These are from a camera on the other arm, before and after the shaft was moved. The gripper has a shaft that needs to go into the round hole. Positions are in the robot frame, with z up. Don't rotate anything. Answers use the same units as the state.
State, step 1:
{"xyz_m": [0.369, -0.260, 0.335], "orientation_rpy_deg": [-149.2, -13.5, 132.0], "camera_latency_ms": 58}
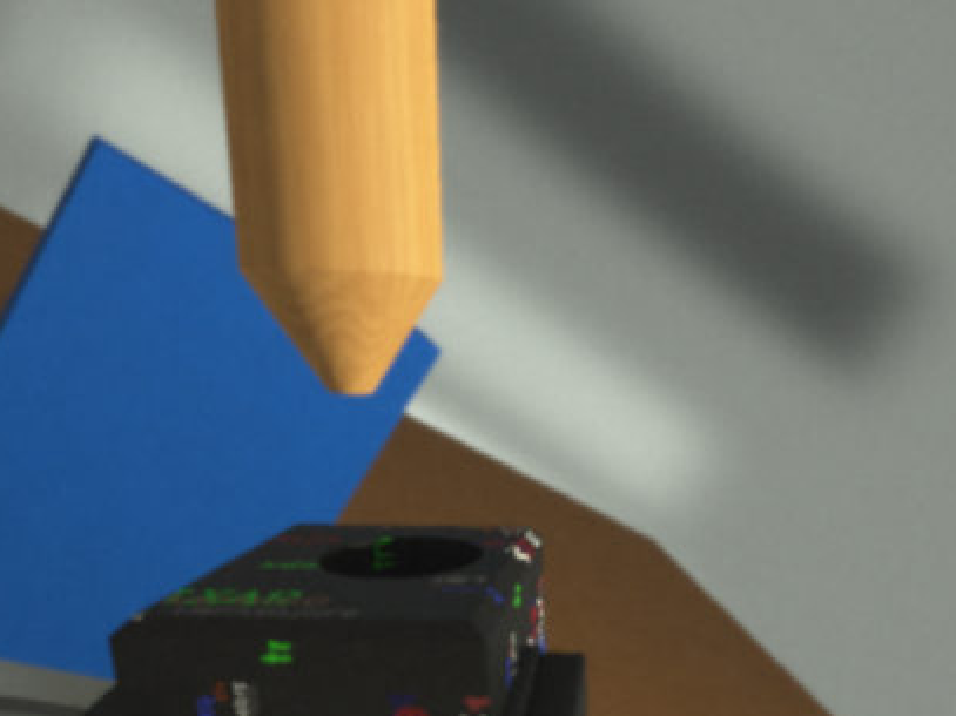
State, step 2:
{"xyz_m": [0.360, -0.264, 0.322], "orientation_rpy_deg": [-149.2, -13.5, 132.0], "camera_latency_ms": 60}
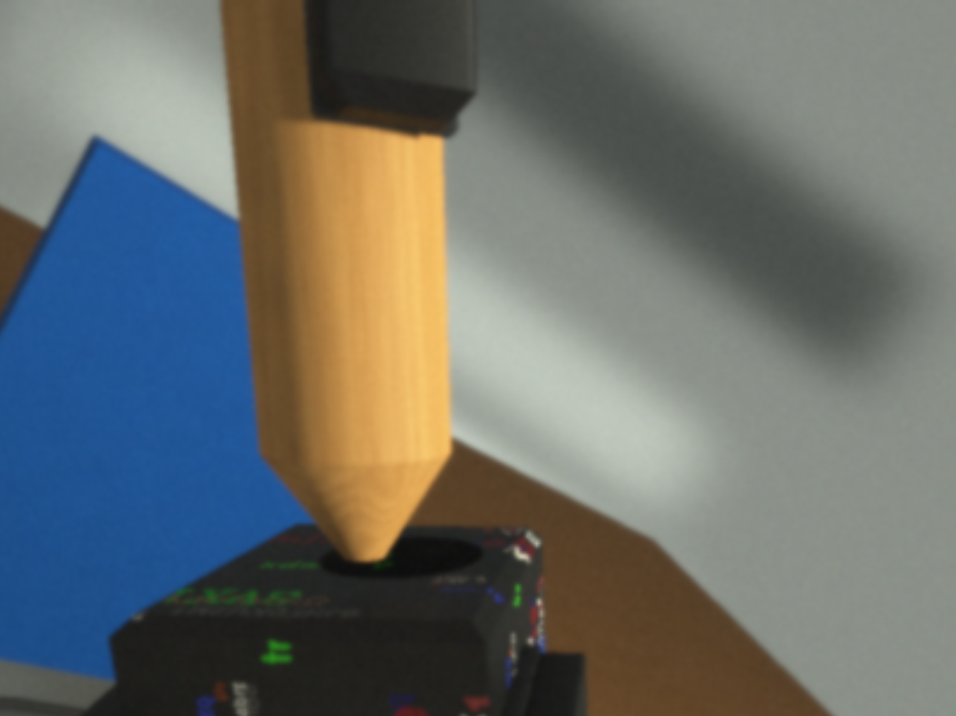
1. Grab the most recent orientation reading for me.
[-149.2, -13.5, 132.0]
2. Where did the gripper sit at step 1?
[0.369, -0.260, 0.335]
